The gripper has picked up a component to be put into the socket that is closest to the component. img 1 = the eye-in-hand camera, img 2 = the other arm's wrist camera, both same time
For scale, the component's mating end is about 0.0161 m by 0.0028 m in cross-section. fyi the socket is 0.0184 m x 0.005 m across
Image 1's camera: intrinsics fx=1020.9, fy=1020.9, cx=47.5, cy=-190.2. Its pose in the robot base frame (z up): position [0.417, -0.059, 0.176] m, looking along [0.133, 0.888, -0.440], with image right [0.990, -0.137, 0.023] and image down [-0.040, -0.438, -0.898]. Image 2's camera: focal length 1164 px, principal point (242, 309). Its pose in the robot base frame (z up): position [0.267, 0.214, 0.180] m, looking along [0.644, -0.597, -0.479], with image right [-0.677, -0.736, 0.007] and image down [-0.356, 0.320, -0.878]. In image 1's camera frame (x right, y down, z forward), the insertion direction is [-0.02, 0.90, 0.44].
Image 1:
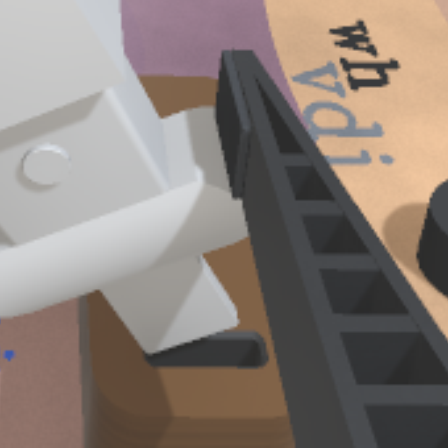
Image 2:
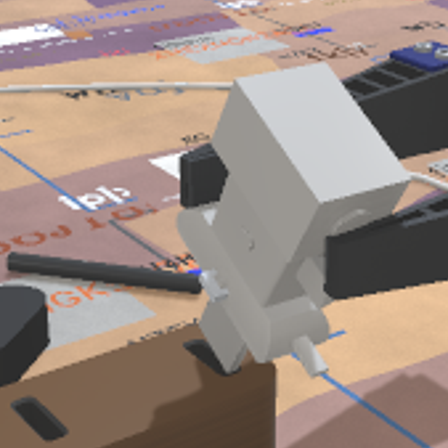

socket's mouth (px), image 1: (204, 348)
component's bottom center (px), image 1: (192, 332)
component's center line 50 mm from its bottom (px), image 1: (46, 121)
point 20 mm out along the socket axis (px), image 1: (216, 261)
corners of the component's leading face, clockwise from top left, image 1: (148, 339), (235, 310), (237, 325), (149, 354)
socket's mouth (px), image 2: (211, 356)
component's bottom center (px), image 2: (216, 347)
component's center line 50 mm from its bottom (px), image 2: (277, 222)
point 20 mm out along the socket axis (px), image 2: (211, 287)
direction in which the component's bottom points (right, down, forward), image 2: [-0.28, 0.58, 0.77]
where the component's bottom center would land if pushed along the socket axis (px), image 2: (216, 360)
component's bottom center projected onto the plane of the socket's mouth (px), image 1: (190, 348)
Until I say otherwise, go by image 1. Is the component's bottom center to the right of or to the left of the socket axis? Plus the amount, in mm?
left, 2 mm
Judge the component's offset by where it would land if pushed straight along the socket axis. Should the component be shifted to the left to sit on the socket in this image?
No
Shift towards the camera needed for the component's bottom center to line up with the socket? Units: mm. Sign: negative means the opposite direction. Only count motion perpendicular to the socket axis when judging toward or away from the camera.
-1
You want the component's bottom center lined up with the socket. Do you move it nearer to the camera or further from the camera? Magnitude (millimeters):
further, 1 mm
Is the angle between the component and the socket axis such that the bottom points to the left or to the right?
right
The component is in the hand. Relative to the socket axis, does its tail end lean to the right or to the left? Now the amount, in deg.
left, 28 deg
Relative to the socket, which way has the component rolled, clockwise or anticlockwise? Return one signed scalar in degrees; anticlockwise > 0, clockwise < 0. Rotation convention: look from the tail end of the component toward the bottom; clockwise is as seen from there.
-2
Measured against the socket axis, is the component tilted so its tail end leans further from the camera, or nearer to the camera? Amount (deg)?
nearer, 8 deg
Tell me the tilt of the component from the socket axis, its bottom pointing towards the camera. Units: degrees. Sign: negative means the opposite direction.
-8
